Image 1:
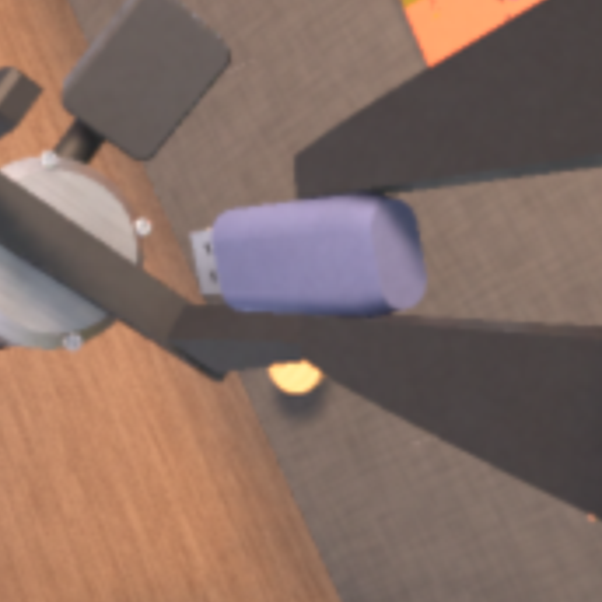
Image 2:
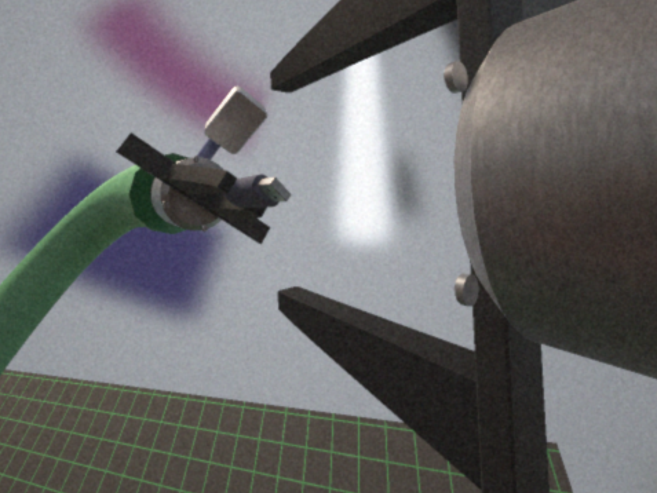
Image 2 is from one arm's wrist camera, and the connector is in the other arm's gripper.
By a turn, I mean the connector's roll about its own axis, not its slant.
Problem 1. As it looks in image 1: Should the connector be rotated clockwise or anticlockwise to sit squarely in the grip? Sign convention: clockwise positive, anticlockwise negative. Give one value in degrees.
10.0
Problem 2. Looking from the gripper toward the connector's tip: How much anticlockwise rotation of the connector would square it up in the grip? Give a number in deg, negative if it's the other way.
-10.0
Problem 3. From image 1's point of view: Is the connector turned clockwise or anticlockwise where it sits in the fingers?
Anticlockwise
